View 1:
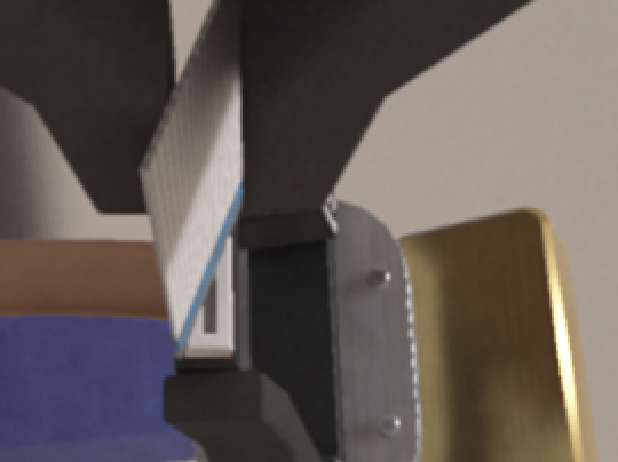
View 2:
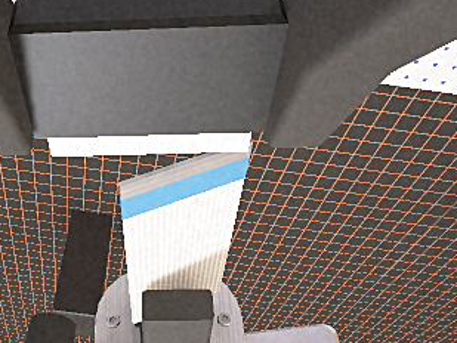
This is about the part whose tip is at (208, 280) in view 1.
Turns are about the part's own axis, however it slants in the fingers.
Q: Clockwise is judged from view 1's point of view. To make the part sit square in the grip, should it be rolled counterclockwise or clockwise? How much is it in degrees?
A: Counterclockwise, 21°

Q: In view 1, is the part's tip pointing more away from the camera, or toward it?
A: Away

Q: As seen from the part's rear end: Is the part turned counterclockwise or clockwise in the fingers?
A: Clockwise

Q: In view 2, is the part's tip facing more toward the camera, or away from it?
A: Toward

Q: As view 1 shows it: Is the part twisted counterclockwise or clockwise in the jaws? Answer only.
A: Clockwise

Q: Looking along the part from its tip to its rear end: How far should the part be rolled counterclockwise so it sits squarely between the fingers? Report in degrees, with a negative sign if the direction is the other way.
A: -21
